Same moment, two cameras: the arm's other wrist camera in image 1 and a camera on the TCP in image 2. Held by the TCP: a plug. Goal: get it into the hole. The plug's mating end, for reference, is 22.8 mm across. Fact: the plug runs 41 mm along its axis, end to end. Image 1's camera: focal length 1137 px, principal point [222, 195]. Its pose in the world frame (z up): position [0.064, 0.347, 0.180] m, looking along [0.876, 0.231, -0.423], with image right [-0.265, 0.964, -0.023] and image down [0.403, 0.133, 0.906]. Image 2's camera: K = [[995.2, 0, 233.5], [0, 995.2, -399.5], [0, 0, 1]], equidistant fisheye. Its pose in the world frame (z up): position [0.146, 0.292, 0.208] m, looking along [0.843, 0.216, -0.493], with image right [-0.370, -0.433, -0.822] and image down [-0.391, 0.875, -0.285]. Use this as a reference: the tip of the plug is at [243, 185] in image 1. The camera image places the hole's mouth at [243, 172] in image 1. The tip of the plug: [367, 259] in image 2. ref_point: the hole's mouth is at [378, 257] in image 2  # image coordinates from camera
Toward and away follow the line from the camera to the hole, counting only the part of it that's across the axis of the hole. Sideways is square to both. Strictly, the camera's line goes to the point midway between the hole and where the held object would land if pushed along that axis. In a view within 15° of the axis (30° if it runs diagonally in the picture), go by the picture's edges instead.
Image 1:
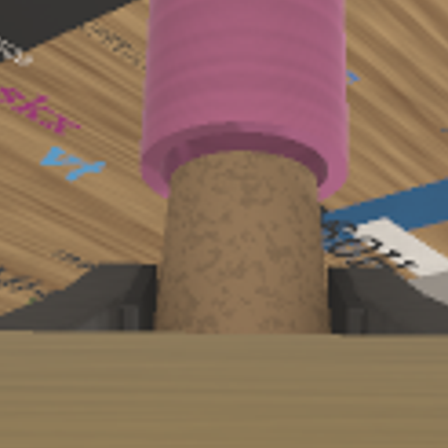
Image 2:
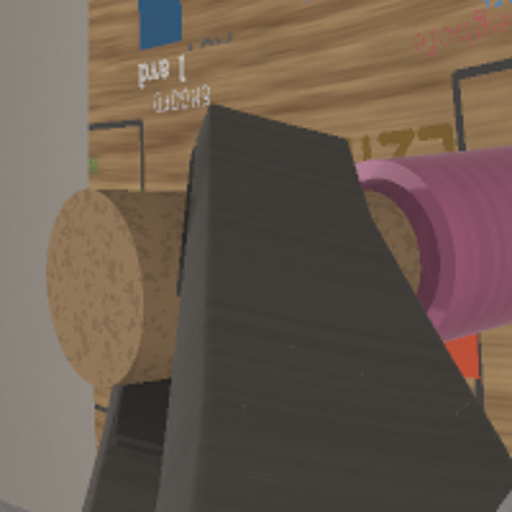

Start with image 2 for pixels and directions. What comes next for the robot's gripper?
It's lined up and straight, so push it straight in.
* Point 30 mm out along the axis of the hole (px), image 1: [240, 386]
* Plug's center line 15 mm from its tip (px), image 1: [242, 289]
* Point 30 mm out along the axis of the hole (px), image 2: [191, 280]
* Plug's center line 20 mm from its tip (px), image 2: [246, 276]
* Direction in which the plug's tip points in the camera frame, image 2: [0.82, 0.28, 0.49]
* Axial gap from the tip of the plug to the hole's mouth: 2 mm
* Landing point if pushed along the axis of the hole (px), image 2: [378, 258]
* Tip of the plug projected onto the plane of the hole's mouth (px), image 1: [243, 172]

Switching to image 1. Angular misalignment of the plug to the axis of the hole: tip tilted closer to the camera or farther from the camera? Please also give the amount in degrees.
0°
